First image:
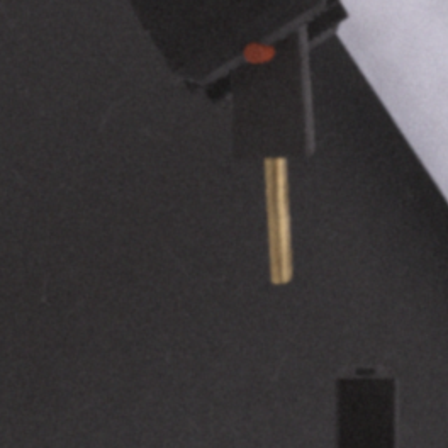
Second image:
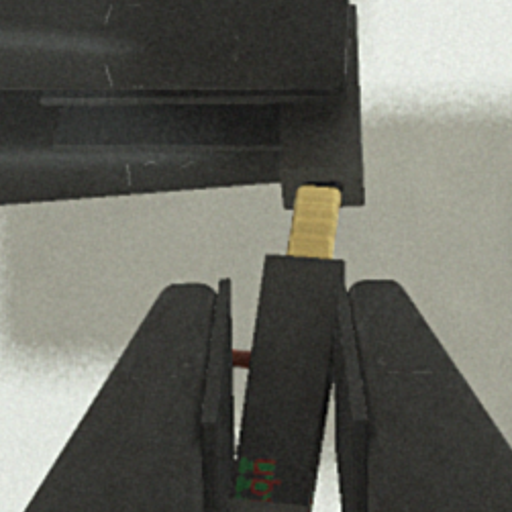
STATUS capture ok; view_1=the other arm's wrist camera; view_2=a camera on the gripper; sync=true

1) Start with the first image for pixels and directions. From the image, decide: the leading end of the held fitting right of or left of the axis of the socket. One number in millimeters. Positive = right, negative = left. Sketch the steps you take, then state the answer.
Tip at (281,279), socket at (366,371)
Gap along the axis ≈ 9.7 mm
Pushed straight in, it lands at (282,371)
Its miss has a component of 83.7 px left
Scale that way ≈ 9.59 px/mm
Offset = 83.7 / 9.59 = 8.7 mm
Answer: -8.7

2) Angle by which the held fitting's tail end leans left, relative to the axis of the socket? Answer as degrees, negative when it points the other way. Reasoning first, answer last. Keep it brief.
Tip at (281,279)
20 mm back along its center line: (271,79)
If it were straight, that would be at (279,79)
The difference has a component of 7.5 px left
At about 10.05 px/mm, that's 7.5 / 10.05 = 0.7 mm
Its tail end leans asin(0.7 / 20) = 2° that way, so its tip points right
Answer: 2

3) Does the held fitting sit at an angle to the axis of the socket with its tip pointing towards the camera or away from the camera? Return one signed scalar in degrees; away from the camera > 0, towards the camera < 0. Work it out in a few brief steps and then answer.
If it were straight, the held fitting would be seen about 85° from end-on
It's seen about 79° from end-on
Its tail end leans 85 - 79 = 6° towards the camera, so its tip points away from the camera
Answer: 6

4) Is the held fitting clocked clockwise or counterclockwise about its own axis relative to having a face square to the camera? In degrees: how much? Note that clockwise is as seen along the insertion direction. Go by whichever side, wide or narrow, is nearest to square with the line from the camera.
8° clockwise

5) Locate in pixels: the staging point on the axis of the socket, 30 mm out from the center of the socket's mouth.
(366,76)

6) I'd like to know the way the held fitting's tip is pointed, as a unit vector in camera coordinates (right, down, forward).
[0.03, 0.96, 0.27]

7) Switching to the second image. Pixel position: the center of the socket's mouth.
(322,188)

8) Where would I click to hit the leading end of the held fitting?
(318,193)

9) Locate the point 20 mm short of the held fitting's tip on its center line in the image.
(296,341)

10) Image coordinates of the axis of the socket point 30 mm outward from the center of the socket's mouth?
(325,406)

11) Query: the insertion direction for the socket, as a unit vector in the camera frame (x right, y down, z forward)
[-0.01, -0.71, 0.71]

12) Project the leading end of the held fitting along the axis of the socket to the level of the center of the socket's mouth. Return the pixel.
(318,129)

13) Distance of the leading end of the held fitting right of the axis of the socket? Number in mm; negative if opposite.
-0.4
